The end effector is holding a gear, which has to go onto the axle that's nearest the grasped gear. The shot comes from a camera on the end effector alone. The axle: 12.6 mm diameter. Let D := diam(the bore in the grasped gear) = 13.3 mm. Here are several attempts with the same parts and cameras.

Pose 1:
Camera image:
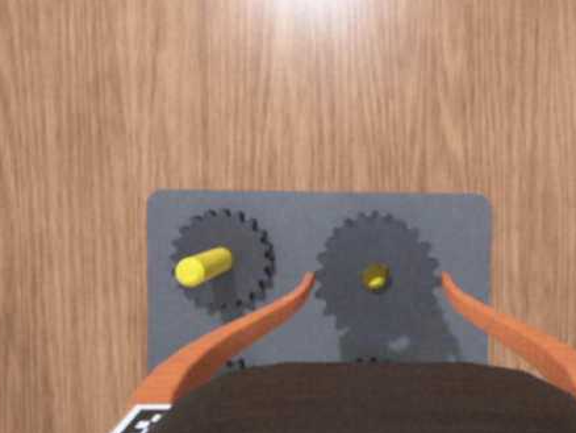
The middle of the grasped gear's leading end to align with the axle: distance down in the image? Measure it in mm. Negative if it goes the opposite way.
-0.4
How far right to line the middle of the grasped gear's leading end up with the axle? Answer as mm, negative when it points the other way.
-2.4

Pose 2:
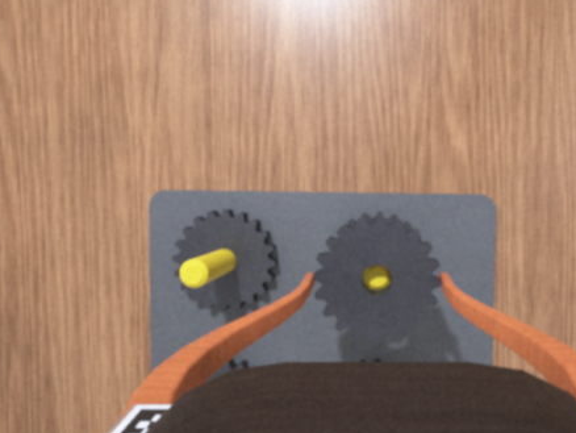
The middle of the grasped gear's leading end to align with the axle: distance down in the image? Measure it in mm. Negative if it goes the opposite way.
0.0
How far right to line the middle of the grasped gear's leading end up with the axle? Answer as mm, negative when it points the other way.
0.0

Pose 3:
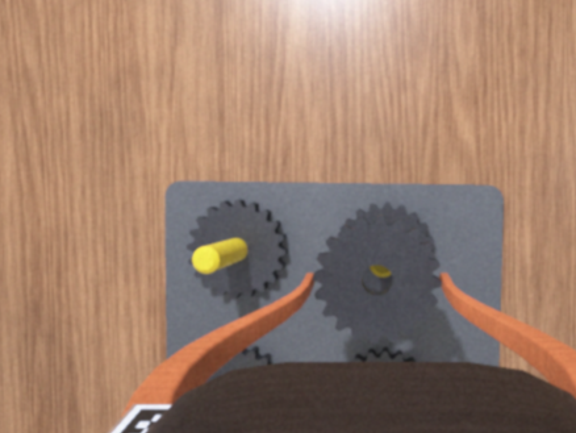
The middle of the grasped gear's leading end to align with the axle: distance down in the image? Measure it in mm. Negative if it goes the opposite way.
-5.0
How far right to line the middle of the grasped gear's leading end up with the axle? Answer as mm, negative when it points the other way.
+2.3

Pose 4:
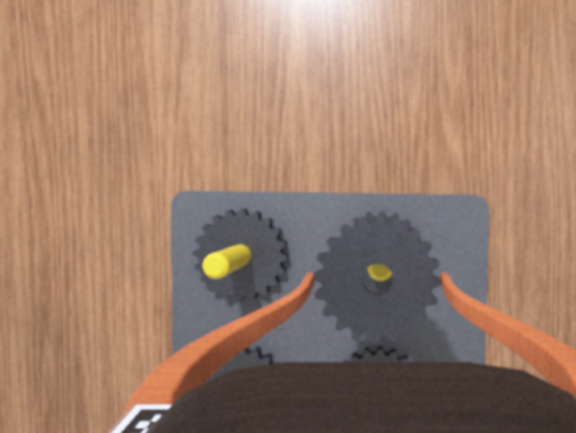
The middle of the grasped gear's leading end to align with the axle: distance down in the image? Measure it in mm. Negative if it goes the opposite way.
+0.1
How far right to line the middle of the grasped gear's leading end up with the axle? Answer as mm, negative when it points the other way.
+1.6

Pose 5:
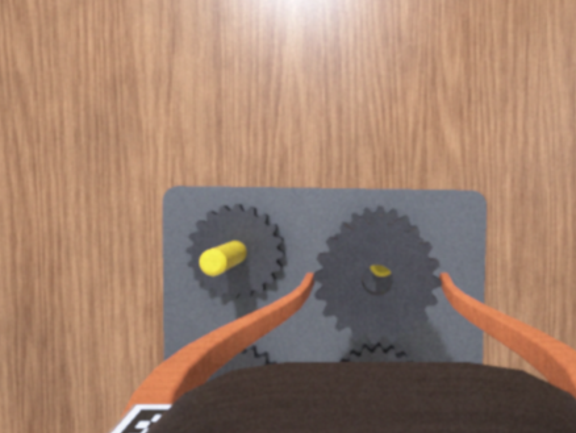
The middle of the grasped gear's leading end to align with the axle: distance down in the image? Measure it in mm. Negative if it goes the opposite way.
-2.5
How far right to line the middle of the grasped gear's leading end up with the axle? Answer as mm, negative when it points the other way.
+3.5

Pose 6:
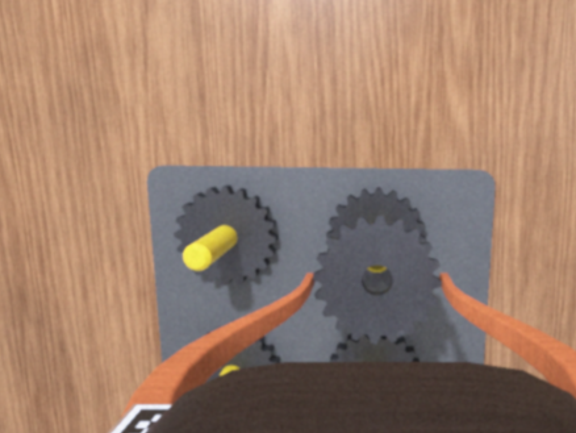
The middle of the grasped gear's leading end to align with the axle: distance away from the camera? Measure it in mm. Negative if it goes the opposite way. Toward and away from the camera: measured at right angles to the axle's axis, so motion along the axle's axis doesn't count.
-5.6
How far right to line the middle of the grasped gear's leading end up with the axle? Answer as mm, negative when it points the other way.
0.0
